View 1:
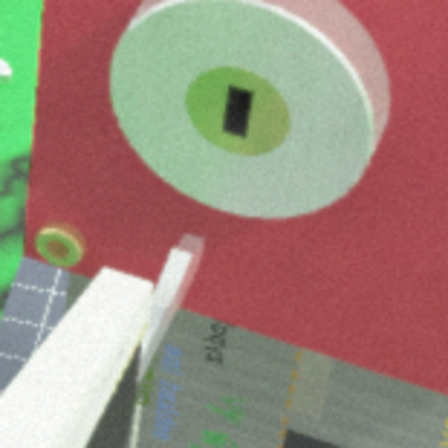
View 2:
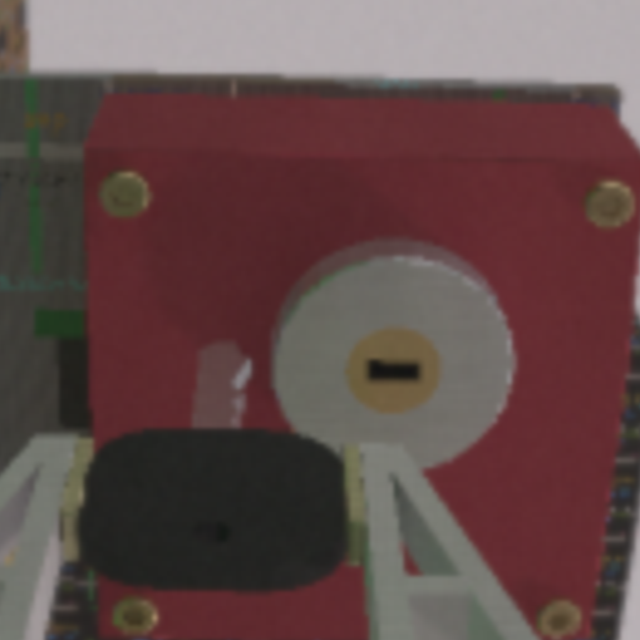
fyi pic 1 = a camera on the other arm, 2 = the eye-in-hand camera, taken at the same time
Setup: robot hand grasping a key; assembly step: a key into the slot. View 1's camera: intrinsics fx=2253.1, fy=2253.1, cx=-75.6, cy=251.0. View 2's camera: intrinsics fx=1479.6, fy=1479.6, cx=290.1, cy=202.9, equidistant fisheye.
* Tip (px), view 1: (194, 242)
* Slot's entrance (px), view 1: (237, 111)
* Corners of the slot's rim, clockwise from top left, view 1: (229, 84), (254, 91), (246, 138), (221, 131)
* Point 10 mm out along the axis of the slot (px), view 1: (208, 164)
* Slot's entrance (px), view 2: (393, 370)
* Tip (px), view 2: (226, 349)
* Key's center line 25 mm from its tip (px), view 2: (219, 444)
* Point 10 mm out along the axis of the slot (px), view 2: (399, 406)
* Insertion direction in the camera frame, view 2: [-0.01, -0.34, 0.94]
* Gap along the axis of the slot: 0.1 mm
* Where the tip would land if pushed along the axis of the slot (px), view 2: (226, 349)
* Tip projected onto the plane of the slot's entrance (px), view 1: (194, 241)

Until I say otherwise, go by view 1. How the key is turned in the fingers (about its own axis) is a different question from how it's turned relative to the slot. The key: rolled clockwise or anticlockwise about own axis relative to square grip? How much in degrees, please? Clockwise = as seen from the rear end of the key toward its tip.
0 degrees

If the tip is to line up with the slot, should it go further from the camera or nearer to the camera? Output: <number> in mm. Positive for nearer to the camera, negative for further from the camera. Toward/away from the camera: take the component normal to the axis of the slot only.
21.5

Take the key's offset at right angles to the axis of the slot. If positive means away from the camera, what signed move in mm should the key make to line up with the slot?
-21.5 mm

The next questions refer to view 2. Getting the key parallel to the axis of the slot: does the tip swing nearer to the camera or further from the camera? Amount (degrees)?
0 degrees

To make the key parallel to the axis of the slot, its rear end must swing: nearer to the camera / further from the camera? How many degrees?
0 degrees
